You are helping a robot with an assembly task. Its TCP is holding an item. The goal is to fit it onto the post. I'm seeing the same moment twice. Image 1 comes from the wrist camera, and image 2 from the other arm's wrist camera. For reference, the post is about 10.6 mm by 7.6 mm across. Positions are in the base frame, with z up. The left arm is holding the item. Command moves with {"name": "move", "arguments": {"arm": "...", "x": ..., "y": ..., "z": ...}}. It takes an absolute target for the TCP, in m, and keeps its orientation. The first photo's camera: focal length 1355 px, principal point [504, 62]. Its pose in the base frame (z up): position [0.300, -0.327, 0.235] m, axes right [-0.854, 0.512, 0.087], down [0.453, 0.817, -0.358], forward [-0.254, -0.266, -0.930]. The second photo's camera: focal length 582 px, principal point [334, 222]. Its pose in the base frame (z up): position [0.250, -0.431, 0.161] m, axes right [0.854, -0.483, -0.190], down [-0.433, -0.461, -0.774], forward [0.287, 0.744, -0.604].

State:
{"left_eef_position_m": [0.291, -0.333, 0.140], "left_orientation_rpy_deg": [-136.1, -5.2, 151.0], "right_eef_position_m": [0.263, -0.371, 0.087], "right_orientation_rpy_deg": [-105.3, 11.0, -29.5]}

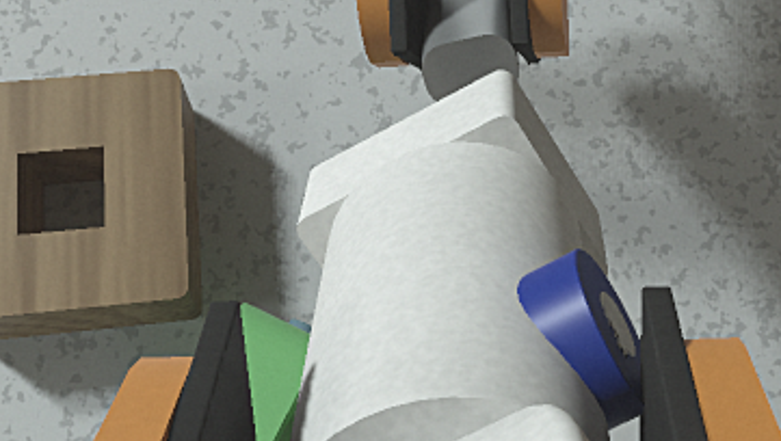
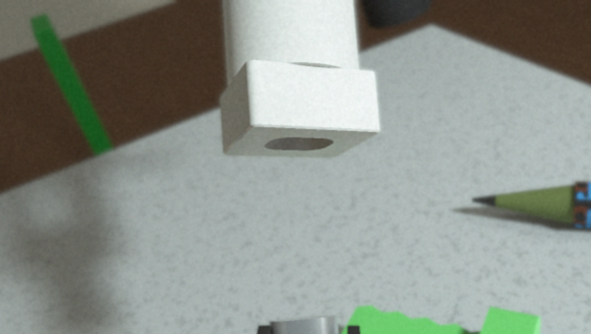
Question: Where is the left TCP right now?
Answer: [0.291, -0.333, 0.140]
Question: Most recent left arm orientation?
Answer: [-136.1, -5.2, 151.0]
